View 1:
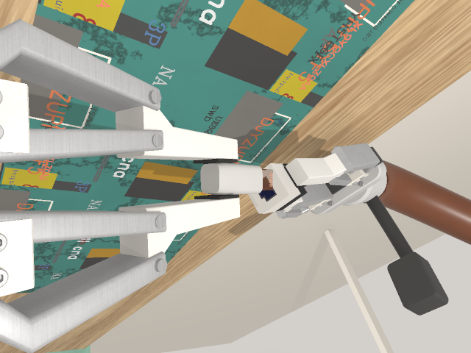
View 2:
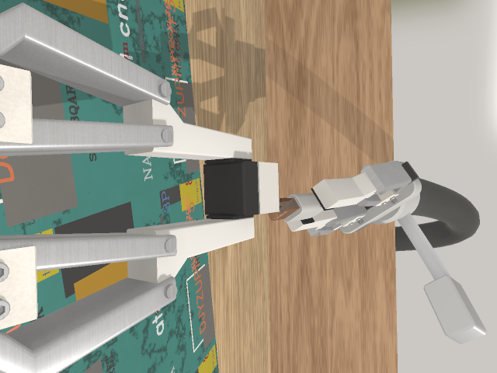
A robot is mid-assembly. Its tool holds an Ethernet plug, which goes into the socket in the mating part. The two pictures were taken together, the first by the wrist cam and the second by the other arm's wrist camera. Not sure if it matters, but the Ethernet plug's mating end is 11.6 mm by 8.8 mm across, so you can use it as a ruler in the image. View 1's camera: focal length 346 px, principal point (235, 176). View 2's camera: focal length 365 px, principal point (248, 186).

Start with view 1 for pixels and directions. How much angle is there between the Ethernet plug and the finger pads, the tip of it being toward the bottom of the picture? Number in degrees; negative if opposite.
+2
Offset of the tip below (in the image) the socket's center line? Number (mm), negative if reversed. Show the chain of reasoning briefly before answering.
Tip at (268, 180), socket at (266, 188)
Gap along the axis ≈ 15.0 mm
Pushed straight in, it lands at (280, 179)
Its miss has a component of 8.5 px toward the top of the picture
Scale that way ≈ 1.61 px/mm
Offset = 8.5 / 1.61 = 5.3 mm
Answer: -5.3
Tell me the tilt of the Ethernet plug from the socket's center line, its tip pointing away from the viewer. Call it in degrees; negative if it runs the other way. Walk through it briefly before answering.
If it were straight, the Ethernet plug would be seen about 30° from end-on
It's seen about 31° from end-on
Its back end leans 31 - 30 = 1° away from the viewer, so its tip points toward the viewer
Answer: -1
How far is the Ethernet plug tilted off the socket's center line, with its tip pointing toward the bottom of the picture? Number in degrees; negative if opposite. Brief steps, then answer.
Tip at (268, 180)
50 mm back along its center line: (211, 178)
If it were straight, that would be at (212, 182)
The difference has a component of 4.3 px toward the top of the picture
At about 2.18 px/mm, that's 4.3 / 2.18 = 2.0 mm
Its back end leans asin(2.0 / 50) = 2° that way, so its tip points toward the bottom of the picture
Answer: +2
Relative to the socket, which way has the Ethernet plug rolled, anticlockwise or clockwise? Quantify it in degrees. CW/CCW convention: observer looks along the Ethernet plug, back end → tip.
clockwise, 32°
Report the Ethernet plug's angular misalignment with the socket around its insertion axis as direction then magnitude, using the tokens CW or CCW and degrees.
CW 32
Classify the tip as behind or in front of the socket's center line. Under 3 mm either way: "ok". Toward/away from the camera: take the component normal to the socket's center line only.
in front
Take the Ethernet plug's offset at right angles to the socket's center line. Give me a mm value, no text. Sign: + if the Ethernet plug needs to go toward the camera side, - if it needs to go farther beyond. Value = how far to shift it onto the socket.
-10.5
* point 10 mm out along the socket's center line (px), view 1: (257, 189)
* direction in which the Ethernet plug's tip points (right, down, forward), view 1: [0.60, 0.02, 0.80]
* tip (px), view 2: (276, 210)
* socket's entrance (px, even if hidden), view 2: (258, 188)
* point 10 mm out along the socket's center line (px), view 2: (269, 187)
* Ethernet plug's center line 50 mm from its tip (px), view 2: (314, 205)
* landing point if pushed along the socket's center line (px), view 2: (259, 212)
